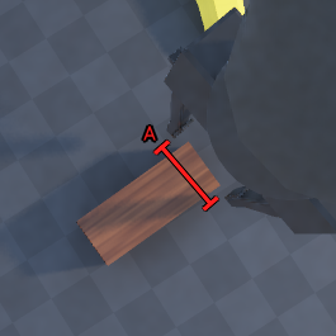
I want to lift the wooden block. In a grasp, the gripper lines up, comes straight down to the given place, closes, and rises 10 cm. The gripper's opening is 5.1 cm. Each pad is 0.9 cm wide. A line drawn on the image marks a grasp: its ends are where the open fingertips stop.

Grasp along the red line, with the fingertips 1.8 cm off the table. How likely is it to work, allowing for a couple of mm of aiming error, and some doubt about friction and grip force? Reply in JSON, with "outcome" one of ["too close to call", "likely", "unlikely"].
{"outcome": "likely"}
